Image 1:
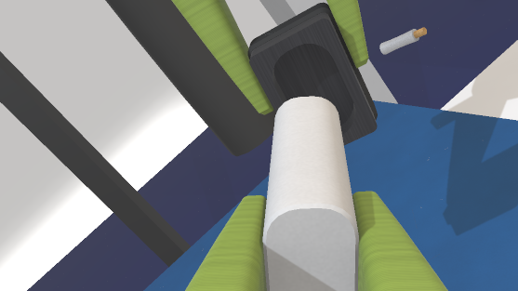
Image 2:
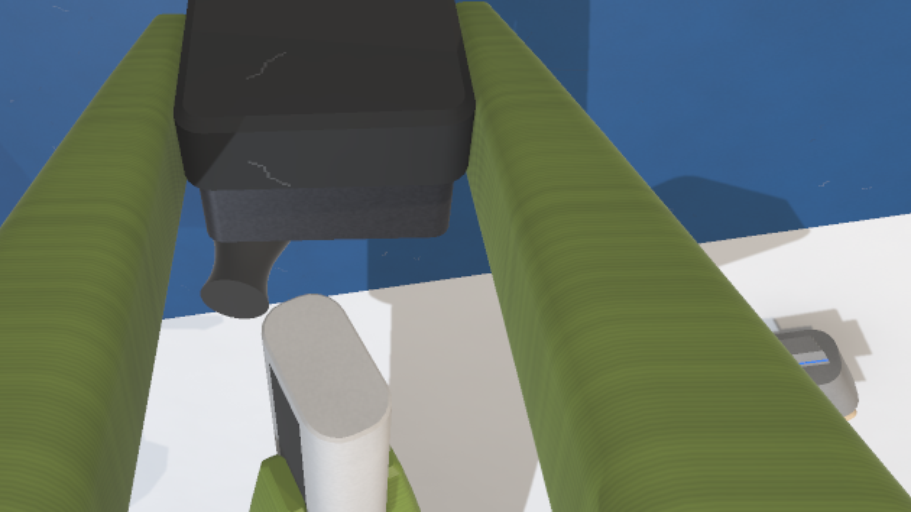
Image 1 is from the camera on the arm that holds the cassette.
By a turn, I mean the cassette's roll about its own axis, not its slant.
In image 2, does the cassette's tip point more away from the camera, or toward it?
toward

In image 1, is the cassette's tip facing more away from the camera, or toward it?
away

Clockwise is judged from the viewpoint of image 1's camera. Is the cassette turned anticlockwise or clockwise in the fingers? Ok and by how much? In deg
0 degrees
